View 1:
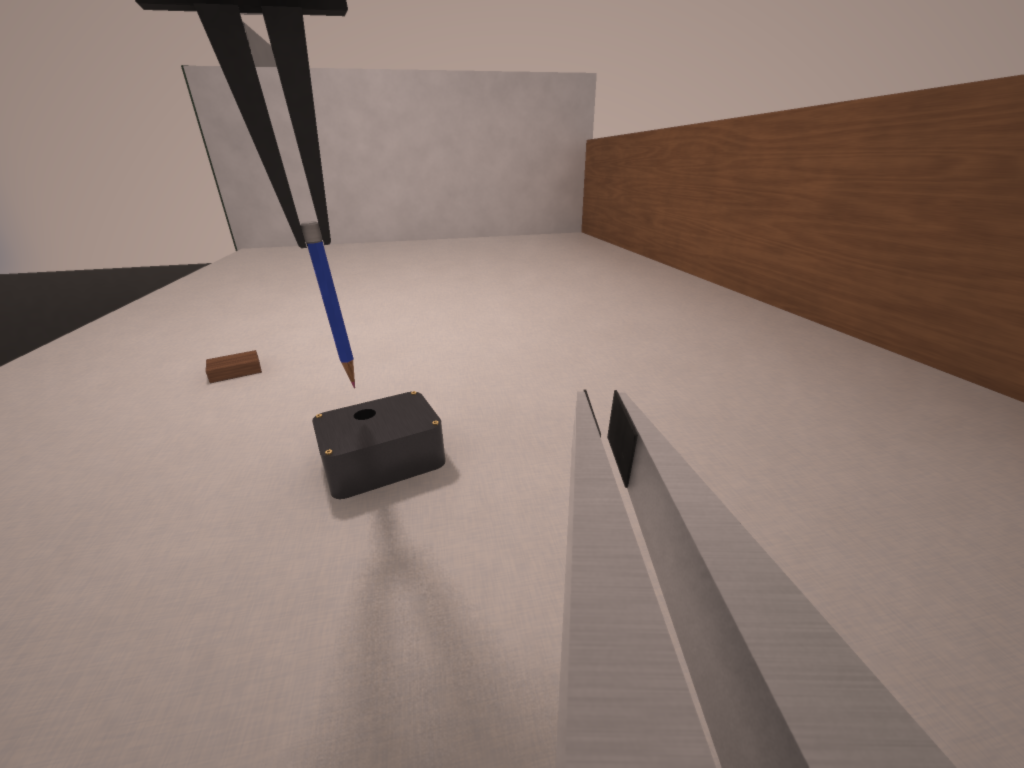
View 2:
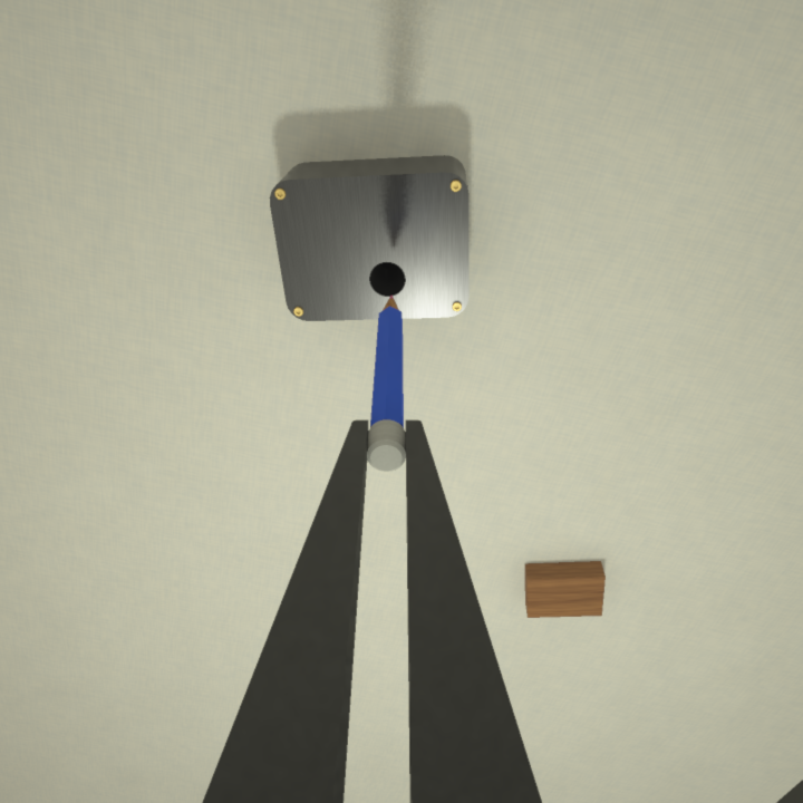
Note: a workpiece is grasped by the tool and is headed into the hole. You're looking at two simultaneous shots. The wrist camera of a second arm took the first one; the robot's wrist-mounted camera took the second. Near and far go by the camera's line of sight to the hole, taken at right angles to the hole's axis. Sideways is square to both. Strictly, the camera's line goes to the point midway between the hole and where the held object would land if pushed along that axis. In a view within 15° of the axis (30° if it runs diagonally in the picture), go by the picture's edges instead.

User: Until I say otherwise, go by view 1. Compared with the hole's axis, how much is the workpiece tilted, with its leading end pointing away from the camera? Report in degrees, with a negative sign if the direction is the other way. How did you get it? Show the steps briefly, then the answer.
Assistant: If it were straight, the workpiece would be seen about 65° from end-on
It's seen about 63° from end-on
Its rear end leans 65 - 63 = 2° nearer to the camera, so its leading end points further from the camera
Answer: +2
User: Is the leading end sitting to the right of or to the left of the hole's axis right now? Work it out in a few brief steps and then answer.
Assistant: Leading end at (354, 388), hole at (364, 414)
Gap along the axis ≈ 24.3 mm
Pushed straight in, it lands at (360, 416)
Its miss has a component of 4.8 px to the left
Scale that way ≈ 1.39 px/mm
Offset = 4.8 / 1.39 = 3.5 mm
Answer: left
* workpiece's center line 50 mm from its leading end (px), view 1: (337, 324)
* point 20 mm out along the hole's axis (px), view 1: (360, 391)
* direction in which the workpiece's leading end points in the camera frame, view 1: [0.06, 0.87, 0.50]
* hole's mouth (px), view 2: (387, 279)
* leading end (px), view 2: (391, 296)
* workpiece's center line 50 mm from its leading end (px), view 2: (389, 348)
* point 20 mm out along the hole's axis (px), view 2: (383, 296)
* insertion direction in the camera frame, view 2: [0.06, -0.53, 0.84]
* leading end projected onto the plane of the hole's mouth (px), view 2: (395, 275)
